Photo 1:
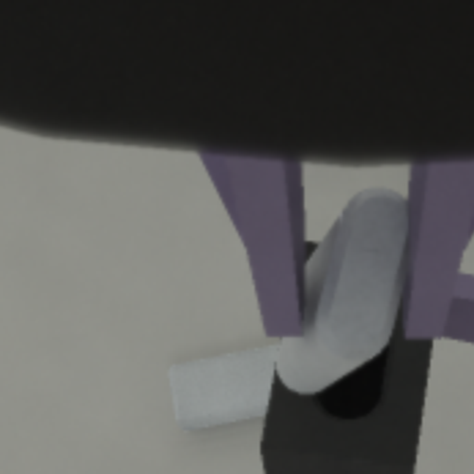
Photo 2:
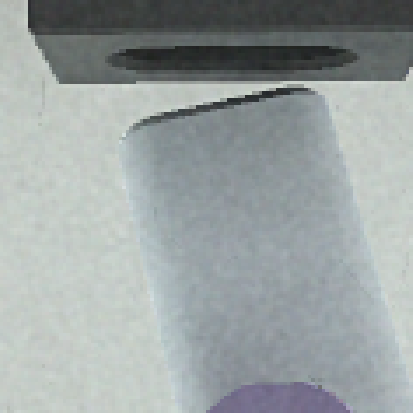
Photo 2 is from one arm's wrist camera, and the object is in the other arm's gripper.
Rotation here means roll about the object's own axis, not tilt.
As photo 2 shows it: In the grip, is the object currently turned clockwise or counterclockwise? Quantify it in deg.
clockwise, 14°
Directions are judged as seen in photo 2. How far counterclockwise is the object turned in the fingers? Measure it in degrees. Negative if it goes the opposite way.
-14
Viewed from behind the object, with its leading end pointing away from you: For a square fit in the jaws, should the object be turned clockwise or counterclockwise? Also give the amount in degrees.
counterclockwise, 14°
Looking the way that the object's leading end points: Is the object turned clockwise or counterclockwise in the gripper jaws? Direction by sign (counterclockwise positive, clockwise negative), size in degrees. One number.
-14
